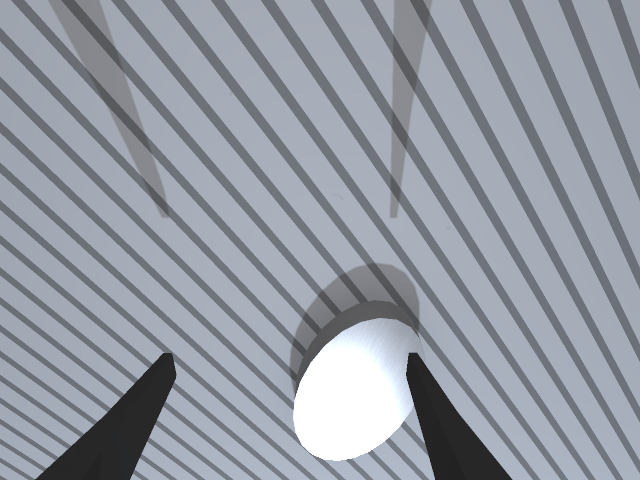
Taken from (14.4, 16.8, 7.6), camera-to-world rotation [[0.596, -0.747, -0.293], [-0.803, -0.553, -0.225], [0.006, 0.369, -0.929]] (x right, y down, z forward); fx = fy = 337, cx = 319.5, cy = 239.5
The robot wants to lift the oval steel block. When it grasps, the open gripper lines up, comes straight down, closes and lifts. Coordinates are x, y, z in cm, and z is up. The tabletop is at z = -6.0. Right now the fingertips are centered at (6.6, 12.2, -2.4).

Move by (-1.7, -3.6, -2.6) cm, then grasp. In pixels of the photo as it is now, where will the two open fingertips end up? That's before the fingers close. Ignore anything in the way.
(246, 383) and (426, 383)

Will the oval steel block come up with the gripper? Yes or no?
Yes
